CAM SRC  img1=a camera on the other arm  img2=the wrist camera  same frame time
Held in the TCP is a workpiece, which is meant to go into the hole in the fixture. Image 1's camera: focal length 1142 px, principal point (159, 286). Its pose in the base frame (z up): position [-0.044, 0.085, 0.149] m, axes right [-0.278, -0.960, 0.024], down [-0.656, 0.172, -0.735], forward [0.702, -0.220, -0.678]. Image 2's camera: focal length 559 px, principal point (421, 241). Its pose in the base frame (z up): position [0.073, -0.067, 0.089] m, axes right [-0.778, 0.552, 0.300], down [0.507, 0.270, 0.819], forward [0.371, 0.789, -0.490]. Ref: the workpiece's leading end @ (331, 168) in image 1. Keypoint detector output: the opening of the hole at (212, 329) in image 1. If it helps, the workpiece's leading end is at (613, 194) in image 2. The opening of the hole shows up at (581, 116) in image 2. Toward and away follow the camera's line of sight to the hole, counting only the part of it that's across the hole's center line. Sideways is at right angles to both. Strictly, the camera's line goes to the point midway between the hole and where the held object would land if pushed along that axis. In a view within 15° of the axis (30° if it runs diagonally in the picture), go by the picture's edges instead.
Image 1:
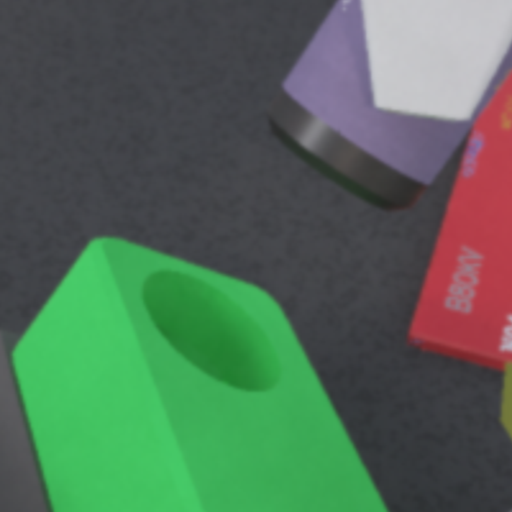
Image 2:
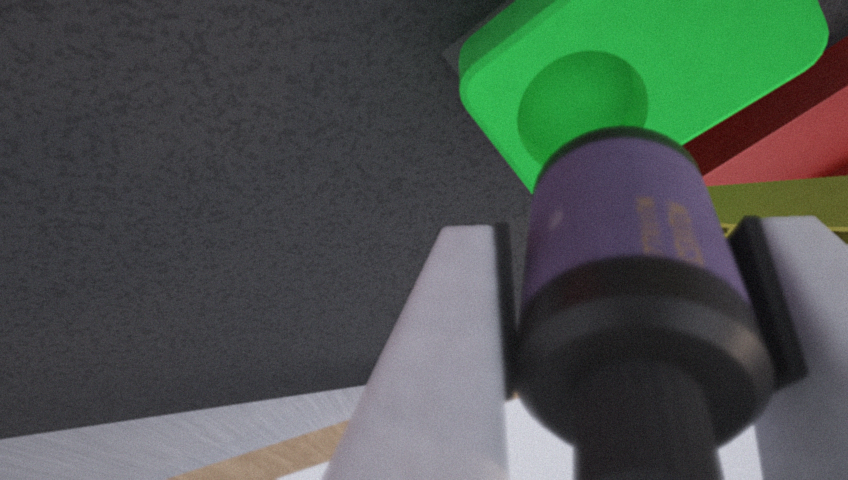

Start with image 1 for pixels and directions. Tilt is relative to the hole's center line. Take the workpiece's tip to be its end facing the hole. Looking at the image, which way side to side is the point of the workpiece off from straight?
Right
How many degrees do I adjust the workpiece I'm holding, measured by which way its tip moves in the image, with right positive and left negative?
-4°
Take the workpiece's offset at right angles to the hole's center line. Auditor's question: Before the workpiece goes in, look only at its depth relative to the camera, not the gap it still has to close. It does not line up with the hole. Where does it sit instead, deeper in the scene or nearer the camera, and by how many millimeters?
Deeper in the scene, 1 mm
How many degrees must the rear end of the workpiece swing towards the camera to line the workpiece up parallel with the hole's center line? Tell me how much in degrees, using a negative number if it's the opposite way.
9
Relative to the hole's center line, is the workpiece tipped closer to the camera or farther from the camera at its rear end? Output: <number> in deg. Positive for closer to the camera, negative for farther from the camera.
-9
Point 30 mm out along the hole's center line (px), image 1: (327, 189)
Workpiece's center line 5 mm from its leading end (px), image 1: (351, 140)
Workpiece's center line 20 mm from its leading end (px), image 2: (622, 271)
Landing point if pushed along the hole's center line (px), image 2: (577, 122)
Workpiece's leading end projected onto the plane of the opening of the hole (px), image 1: (207, 322)
